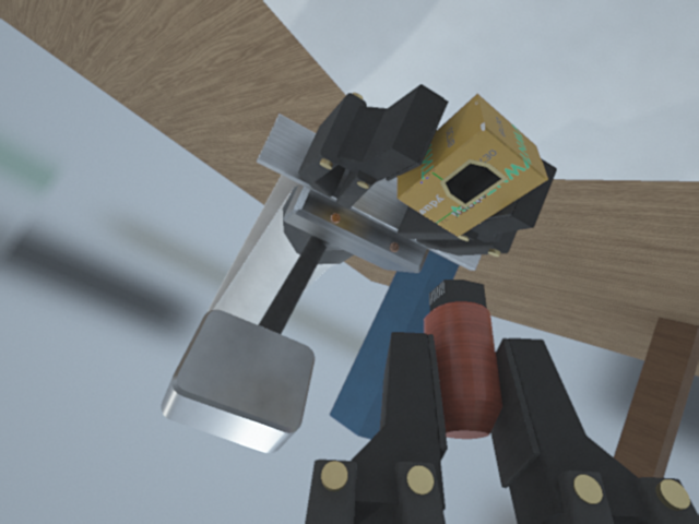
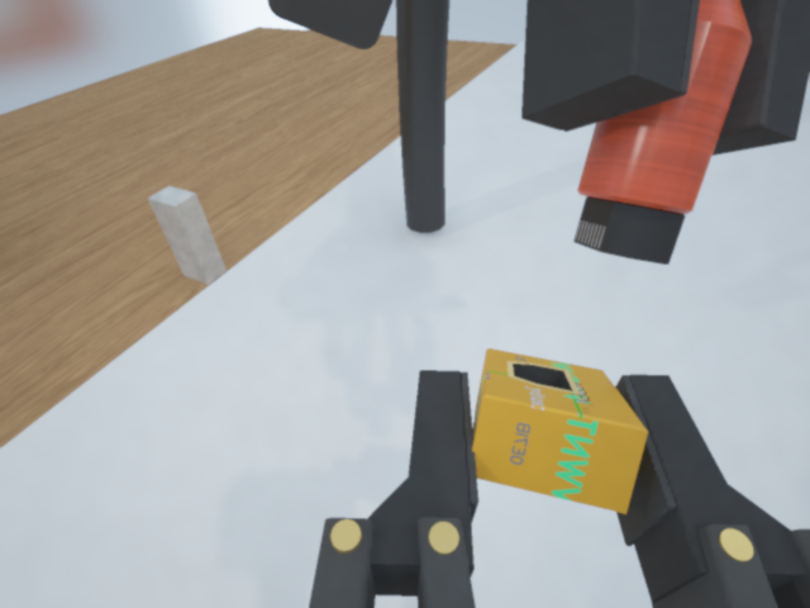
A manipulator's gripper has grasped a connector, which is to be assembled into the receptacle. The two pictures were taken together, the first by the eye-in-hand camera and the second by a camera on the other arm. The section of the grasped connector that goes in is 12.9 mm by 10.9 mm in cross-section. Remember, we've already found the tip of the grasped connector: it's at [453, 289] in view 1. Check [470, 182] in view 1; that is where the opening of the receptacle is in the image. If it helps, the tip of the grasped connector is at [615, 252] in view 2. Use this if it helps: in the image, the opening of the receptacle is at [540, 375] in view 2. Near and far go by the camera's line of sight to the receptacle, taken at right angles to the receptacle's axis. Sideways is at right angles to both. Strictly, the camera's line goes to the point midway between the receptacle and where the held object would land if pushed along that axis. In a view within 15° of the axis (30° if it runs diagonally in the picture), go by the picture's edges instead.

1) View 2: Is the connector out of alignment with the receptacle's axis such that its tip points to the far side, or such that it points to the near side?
Far side

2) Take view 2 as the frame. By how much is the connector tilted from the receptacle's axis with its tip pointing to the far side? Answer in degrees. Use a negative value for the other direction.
+4

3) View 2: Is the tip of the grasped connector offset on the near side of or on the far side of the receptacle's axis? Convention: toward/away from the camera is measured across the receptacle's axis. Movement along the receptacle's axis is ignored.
Near side

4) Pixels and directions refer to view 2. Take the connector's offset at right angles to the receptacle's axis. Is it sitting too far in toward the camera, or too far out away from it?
Too far in toward the camera

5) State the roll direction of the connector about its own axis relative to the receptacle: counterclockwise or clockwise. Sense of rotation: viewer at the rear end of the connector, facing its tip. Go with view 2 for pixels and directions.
Counterclockwise

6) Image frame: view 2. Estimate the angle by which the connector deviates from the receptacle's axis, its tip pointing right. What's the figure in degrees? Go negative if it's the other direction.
-4

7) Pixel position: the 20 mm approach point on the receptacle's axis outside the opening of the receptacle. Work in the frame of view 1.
[479, 234]

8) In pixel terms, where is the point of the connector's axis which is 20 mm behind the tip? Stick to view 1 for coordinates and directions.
[459, 359]

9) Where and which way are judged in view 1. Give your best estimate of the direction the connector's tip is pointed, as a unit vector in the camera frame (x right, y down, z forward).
[0.07, -0.85, 0.53]

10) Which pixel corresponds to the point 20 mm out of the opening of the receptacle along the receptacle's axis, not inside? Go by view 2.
[560, 282]

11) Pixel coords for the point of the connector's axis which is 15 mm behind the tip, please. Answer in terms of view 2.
[643, 160]

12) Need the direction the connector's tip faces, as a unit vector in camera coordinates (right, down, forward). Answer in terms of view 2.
[-0.18, 0.94, 0.27]

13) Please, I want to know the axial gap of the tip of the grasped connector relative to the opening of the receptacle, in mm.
27.9 mm

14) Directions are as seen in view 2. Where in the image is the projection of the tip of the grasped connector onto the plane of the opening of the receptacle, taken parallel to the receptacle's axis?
[579, 406]

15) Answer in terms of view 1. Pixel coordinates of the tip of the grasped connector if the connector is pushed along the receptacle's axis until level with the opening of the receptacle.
[445, 217]
